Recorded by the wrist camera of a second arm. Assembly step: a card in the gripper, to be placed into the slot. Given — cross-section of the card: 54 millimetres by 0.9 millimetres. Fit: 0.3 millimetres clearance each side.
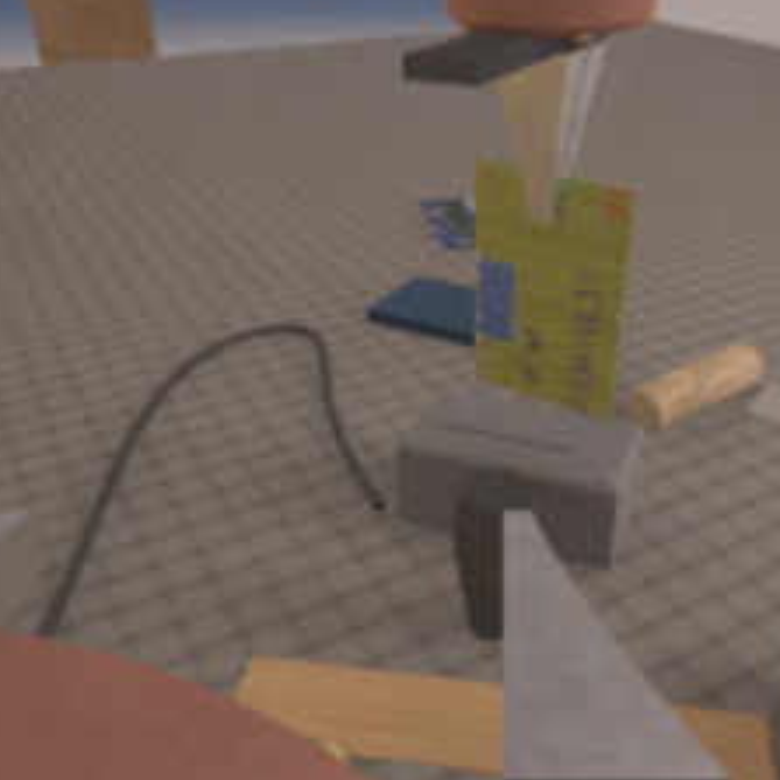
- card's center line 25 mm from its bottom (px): (544, 341)
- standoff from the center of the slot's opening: 13.7 mm
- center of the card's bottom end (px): (541, 399)
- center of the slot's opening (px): (506, 437)
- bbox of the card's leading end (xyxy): [479, 379, 606, 420]
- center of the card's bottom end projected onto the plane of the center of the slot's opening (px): (540, 430)

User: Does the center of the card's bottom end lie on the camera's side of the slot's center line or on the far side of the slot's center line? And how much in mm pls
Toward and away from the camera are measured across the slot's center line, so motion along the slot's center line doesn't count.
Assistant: Can't tell exactly from this view: probably between 2.0 mm to the camera's side and 9.0 mm to the far side. I'd look again from closer, or from another side.

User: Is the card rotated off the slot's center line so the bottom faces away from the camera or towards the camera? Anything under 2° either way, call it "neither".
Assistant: away

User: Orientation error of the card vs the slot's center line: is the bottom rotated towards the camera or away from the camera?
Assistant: away
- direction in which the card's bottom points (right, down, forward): [-0.02, 0.79, 0.62]

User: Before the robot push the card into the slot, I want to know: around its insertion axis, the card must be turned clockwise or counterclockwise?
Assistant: Counterclockwise

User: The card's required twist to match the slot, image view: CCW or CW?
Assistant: CCW
